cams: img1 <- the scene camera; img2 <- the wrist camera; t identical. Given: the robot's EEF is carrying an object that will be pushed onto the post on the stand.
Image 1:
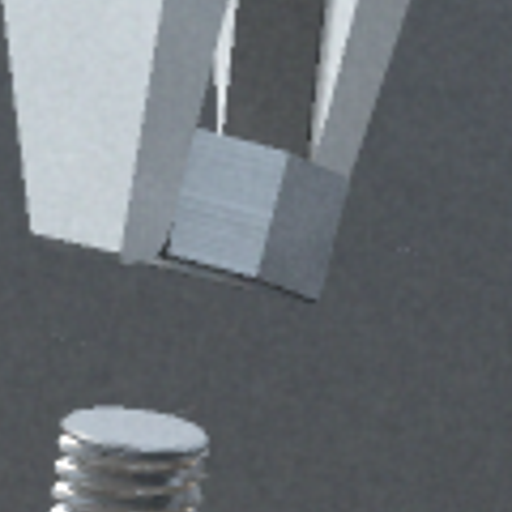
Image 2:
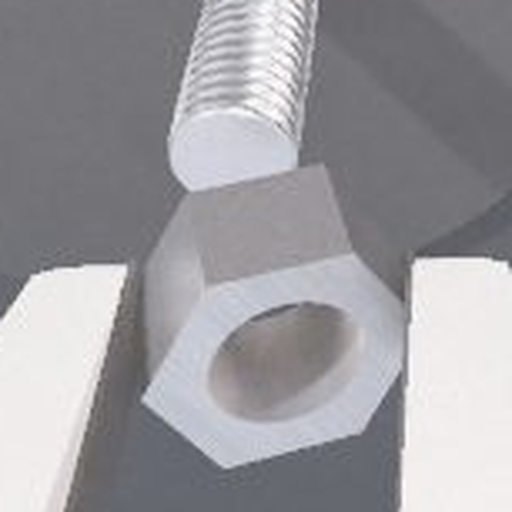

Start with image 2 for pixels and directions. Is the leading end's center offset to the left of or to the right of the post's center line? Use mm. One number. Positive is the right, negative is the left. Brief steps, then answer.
Leading end at [262, 264], post at [231, 160]
Gap along the axis ≈ 12.1 mm
Pushed straight on, it lands at [278, 159]
Its miss has a component of 46.4 px to the right
Scale that way ≈ 11.11 px/mm
Offset = 46.4 / 11.11 = 4.2 mm
Answer: +4.2
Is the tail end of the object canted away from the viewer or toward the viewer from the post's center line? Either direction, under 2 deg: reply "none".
Toward
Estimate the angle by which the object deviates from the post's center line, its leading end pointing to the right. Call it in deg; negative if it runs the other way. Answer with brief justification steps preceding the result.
Leading end at [262, 264]
10 mm back along its center line: [286, 361]
If it were straight, that would be at [246, 367]
The difference has a component of 38.3 px to the right
At about 13.05 px/mm, that's 38.3 / 13.05 = 2.9 mm
Its tail end leans asin(2.9 / 10) = 17° that way, so its leading end points to the left
Answer: -17
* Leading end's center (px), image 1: [180, 267]
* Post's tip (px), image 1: [136, 427]
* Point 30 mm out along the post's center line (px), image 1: [182, 50]
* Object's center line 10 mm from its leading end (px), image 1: [213, 144]
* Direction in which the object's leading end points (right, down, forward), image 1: [-0.26, 0.95, -0.16]
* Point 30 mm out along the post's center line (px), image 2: [173, 461]
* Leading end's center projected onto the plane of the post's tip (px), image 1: [162, 418]
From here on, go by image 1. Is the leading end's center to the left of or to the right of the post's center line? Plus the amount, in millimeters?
2.0 mm right
